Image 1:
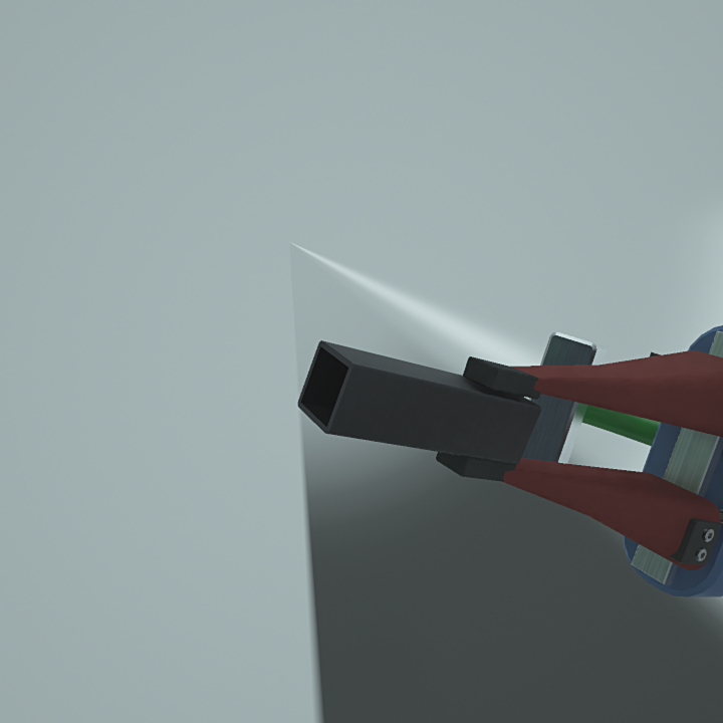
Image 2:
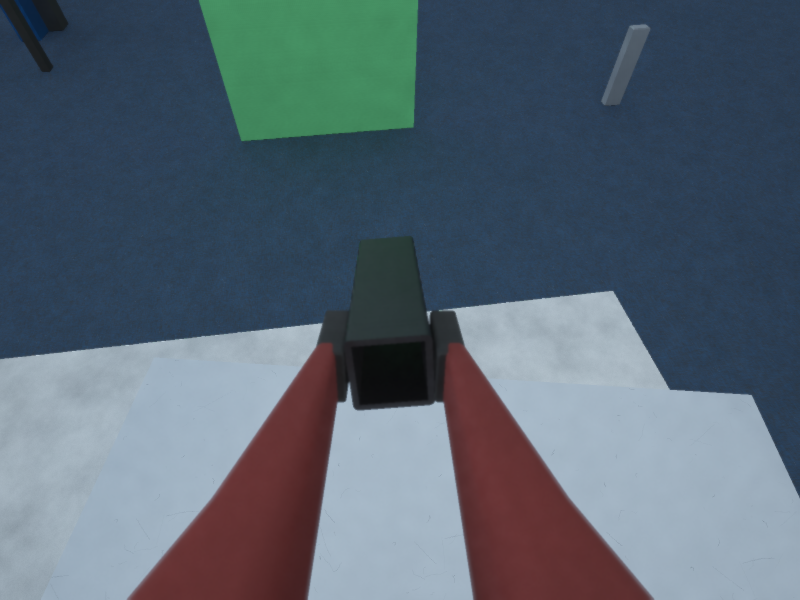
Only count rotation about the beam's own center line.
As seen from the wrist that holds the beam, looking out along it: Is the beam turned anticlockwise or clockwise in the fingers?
anticlockwise
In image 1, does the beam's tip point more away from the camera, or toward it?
toward
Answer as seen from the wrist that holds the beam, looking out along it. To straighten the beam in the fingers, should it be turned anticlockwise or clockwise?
clockwise
